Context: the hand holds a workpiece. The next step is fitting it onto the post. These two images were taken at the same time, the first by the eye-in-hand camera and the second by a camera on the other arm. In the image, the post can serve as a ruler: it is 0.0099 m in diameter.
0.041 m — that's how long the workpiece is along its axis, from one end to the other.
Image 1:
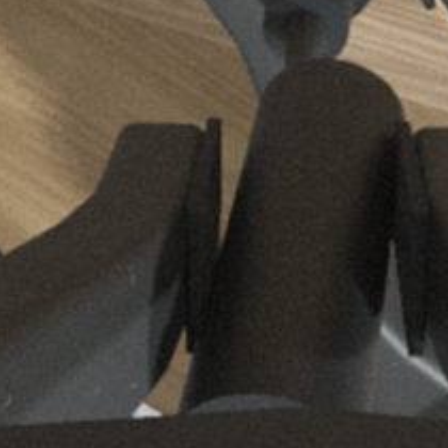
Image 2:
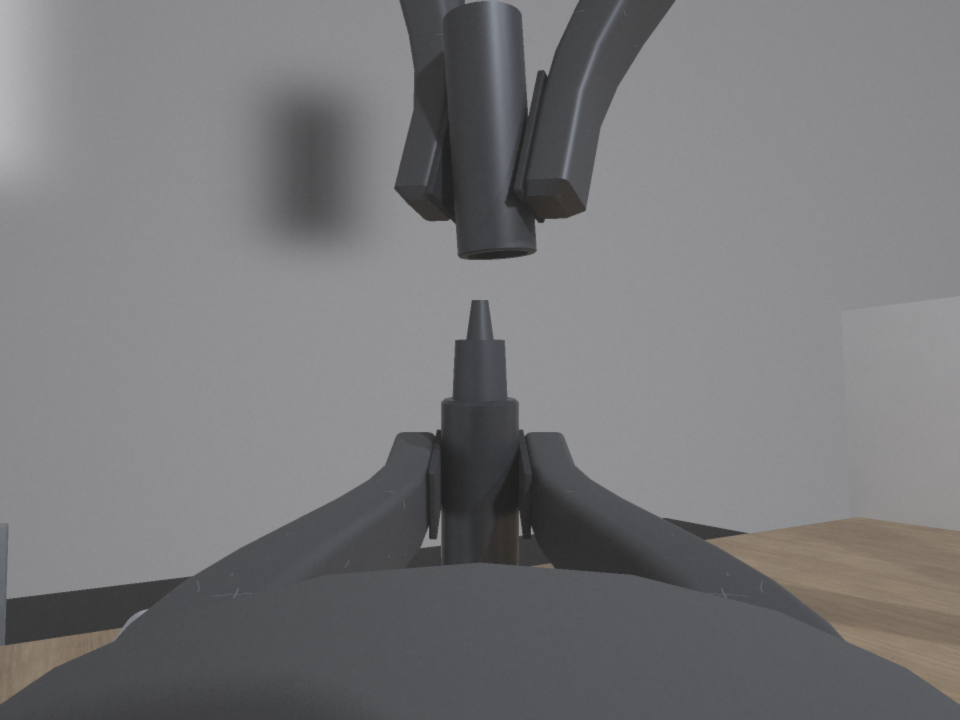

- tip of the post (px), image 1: (300, 68)
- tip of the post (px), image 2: (480, 300)
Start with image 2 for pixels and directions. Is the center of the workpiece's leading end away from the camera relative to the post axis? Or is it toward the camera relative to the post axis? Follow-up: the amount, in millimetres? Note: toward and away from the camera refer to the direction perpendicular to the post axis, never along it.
2 mm toward
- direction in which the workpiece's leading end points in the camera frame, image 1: [0.13, -0.50, 0.86]
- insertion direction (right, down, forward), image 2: [0.00, 1.00, 0.03]
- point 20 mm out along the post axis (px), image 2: (480, 187)
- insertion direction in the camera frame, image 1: [0.07, -0.48, 0.87]
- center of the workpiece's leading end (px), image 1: (331, 117)
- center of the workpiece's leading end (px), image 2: (497, 255)
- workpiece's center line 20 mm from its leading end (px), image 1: (303, 263)
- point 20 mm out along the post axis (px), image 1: (284, 197)
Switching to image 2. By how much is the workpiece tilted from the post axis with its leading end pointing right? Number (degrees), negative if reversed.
4
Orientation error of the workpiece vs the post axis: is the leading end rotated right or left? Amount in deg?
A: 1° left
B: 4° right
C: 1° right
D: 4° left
B
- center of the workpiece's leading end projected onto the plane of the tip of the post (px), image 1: (335, 70)
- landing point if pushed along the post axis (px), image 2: (497, 299)
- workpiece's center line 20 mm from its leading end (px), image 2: (489, 140)
